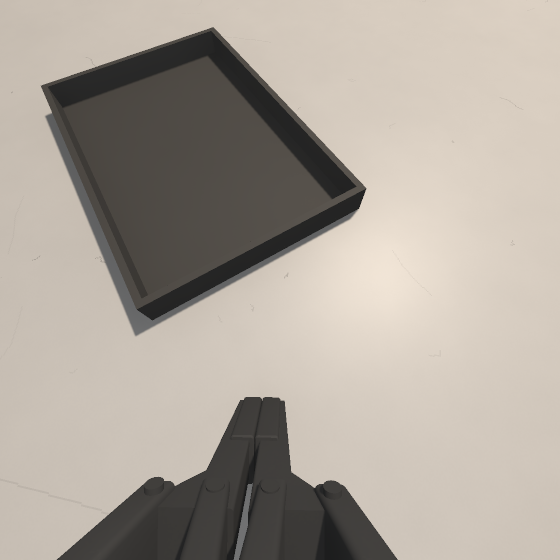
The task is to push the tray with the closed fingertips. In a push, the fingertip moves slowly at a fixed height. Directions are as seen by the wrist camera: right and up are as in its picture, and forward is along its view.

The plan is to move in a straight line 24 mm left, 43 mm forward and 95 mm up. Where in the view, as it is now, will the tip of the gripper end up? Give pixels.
[226, 221]

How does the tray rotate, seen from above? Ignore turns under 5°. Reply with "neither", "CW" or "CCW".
neither
